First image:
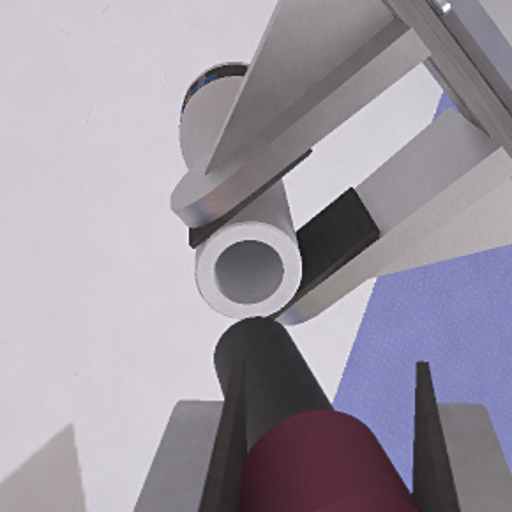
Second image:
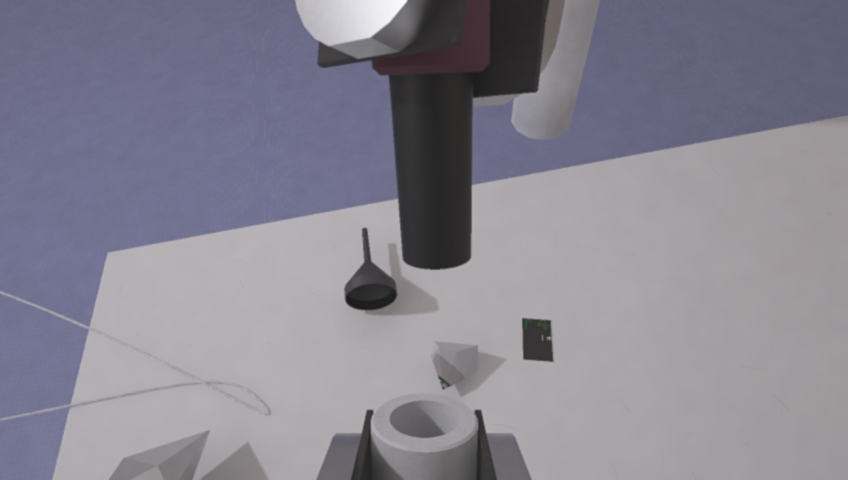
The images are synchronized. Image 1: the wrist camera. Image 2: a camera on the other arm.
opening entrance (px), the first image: [248, 272]
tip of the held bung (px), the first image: [253, 354]
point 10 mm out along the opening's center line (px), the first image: [251, 302]
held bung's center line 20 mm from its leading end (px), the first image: [291, 438]
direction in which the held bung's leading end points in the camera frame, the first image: [-0.29, -0.17, 0.94]
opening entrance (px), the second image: [424, 417]
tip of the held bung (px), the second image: [436, 256]
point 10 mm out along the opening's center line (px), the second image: [424, 361]
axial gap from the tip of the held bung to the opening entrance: 27.6 mm
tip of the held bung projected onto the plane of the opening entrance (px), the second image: [435, 420]
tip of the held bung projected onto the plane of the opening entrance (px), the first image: [245, 262]
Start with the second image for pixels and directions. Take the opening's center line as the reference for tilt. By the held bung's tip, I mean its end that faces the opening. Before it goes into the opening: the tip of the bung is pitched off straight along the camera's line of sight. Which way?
Away from the lens
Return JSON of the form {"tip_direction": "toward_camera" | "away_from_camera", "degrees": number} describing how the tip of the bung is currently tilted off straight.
{"tip_direction": "away_from_camera", "degrees": 10}
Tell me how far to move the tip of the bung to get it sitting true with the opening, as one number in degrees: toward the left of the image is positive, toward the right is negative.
2°
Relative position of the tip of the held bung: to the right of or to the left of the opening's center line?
right
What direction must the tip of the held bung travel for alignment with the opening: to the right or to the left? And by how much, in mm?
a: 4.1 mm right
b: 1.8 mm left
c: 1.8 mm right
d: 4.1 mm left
b
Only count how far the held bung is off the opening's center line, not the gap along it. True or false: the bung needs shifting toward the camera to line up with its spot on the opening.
False
